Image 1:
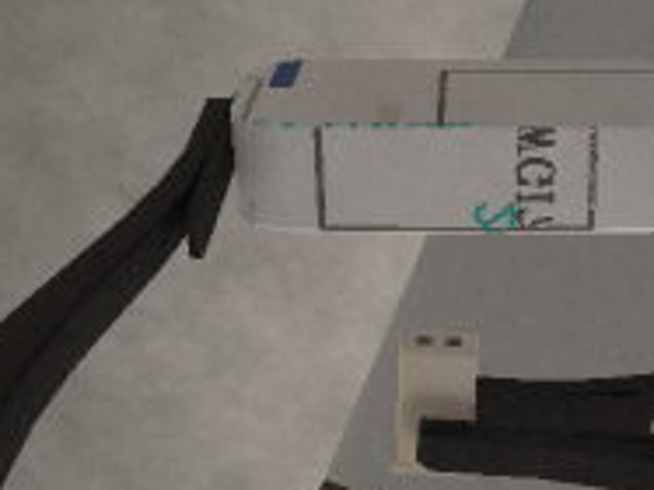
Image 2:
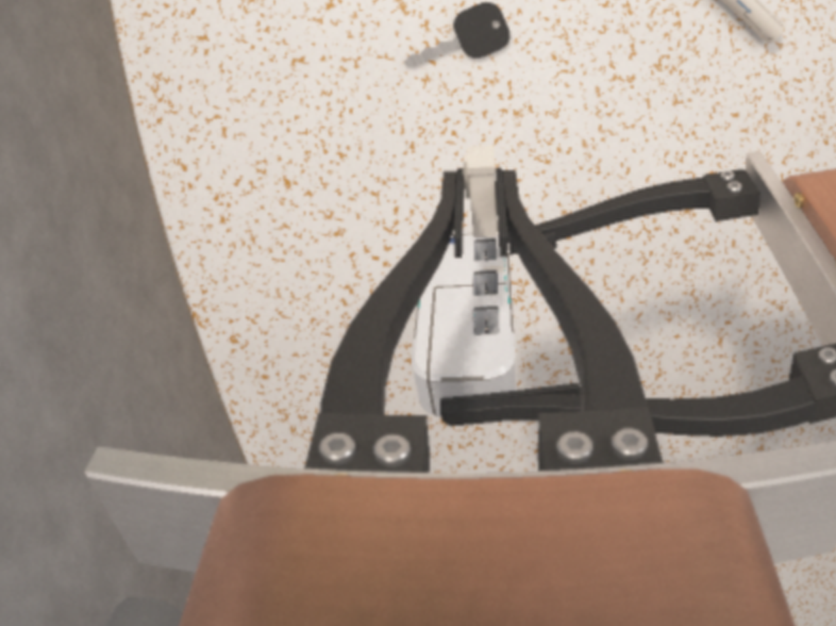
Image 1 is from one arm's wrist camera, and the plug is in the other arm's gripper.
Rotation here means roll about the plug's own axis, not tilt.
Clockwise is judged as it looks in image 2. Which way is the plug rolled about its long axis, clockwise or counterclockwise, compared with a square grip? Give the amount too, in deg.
0.0°
